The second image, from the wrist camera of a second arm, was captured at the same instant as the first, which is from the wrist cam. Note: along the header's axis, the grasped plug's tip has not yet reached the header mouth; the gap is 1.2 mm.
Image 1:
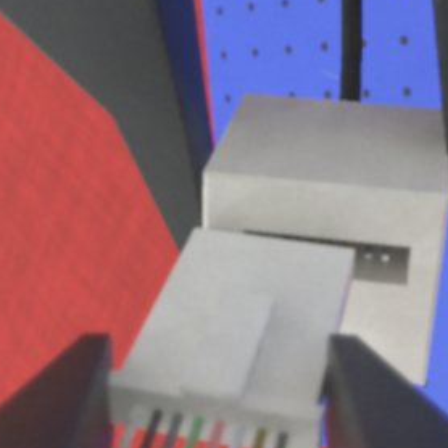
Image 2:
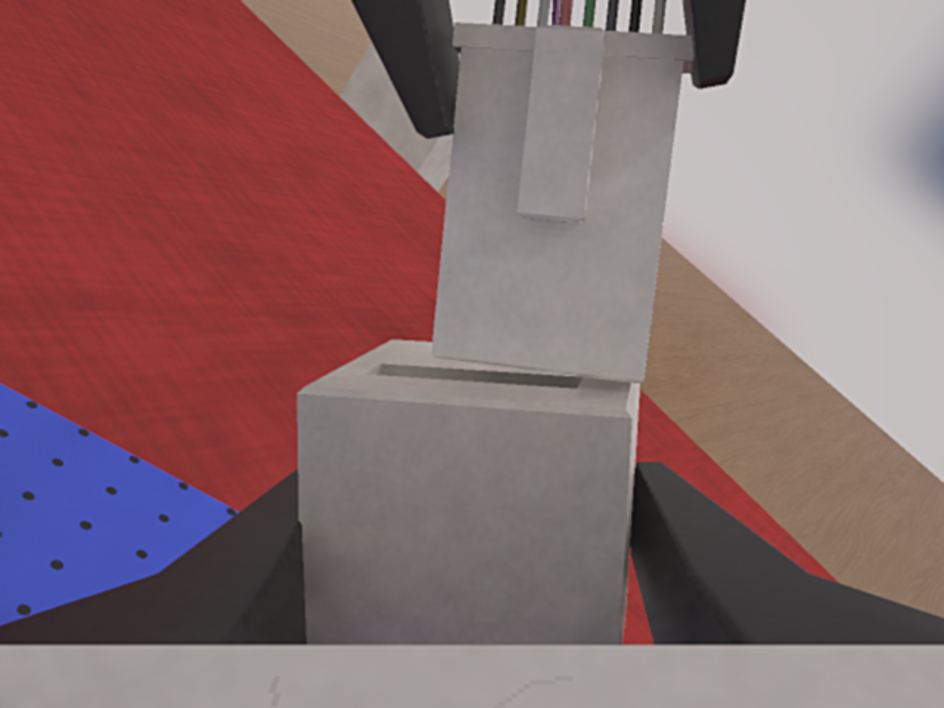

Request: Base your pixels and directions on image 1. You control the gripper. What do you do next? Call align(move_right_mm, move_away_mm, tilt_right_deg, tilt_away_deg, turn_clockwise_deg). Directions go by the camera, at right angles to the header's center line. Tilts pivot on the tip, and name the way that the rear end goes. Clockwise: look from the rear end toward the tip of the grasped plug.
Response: align(6.0, -0.4, 3, -6, 0)
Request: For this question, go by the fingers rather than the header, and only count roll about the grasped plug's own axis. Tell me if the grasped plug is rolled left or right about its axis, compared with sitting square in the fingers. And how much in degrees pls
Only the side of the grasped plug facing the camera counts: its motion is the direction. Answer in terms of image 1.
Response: 0°
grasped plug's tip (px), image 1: [273, 252]
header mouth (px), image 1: [325, 257]
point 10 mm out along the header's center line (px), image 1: [316, 300]
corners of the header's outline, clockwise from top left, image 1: [243, 229], [411, 247], [407, 286], [242, 267]
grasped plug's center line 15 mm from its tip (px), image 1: [244, 329]
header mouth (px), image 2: [474, 375]
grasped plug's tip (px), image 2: [538, 368]
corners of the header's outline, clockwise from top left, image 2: [364, 374], [381, 363], [582, 376], [577, 388]
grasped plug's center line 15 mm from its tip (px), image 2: [556, 201]
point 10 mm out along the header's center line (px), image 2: [476, 267]
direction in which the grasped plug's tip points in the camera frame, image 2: [-0.10, 0.99, 0.11]
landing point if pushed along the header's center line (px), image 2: [537, 381]
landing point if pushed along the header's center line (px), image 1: [274, 248]
